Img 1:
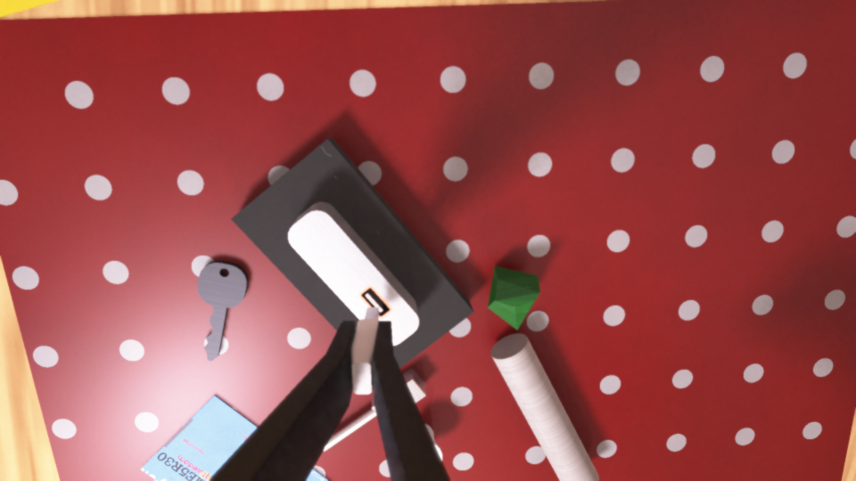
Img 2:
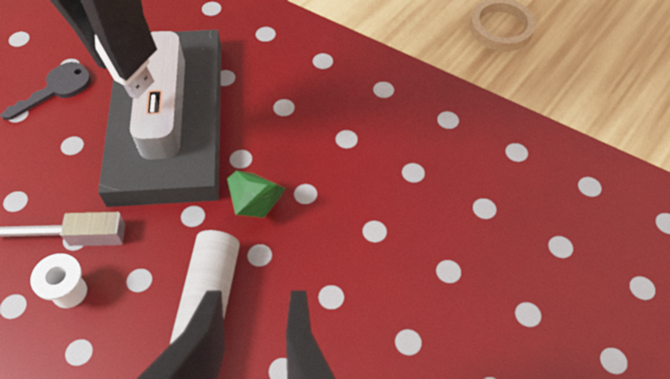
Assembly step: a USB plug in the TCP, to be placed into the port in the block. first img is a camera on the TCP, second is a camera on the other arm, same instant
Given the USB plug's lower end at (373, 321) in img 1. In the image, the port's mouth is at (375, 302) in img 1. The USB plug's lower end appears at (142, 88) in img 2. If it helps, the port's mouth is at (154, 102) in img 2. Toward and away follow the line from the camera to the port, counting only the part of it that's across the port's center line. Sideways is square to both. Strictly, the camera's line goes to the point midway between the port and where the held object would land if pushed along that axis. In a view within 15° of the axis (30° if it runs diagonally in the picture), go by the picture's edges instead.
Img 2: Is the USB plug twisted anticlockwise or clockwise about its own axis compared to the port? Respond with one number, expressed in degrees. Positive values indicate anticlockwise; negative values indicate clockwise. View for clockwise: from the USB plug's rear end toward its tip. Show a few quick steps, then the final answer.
Across its tip, its midline runs from (133, 98) to (151, 79)
Matched to the port, that would run from (141, 99) to (143, 78)
So it's rolled about 38° clockwise
Answer: -38
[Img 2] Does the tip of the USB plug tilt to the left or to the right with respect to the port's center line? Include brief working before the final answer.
Tip at (142, 88)
10 mm back along its center line: (134, 73)
If it were straight, that would be at (136, 73)
The difference has a component of 2.5 px to the left
At about 2.42 px/mm, that's 2.5 / 2.42 = 1.0 mm
Its rear end leans asin(1.0 / 10) = 6° that way, so its tip points to the right
Answer: Right
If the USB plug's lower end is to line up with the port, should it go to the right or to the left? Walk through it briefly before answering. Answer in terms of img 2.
Tip at (142, 88), port at (154, 102)
Gap along the axis ≈ 11.5 mm
Pushed straight in, it lands at (148, 105)
Its miss has a component of 6.5 px to the left
Scale that way ≈ 2.26 px/mm
Offset = 6.5 / 2.26 = 2.9 mm
Answer: Right
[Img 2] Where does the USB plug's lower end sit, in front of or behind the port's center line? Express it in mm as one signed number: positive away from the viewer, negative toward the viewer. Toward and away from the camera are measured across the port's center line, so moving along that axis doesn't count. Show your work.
Img 2: tip at (142, 88), port at (154, 102)
Img 1: tip at (373, 321), port at (375, 302)
Let g be the gap along the axis, d the offset away from img 2's camera, and s the offset to the right in img 2
s ≈ -2.9 mm
In img 2 it looks 6.9 mm out along the axis: 0.66 g + 0.75 d + 0.01 s = 6.9
In img 1 it looks 7.1 mm out along the axis: 0.38 g - 0.45 d - 0.81 s = 7.1
Solving: g = 11.5 mm, d = -0.9 mm
Answer: -0.9
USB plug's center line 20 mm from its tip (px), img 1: (367, 349)
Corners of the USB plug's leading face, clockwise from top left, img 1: (366, 307), (378, 307), (379, 335), (367, 335)
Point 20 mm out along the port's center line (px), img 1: (374, 323)
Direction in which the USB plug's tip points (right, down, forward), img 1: [0.00, -0.33, 0.94]
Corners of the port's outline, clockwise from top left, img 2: (149, 91), (160, 91), (159, 112), (147, 113)
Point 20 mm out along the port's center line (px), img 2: (143, 72)
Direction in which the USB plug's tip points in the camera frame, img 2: [0.10, 0.51, 0.85]
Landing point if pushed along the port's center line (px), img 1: (373, 309)
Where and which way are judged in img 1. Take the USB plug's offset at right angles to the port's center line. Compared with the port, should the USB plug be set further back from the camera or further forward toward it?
Further forward
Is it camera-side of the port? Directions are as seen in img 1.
No.
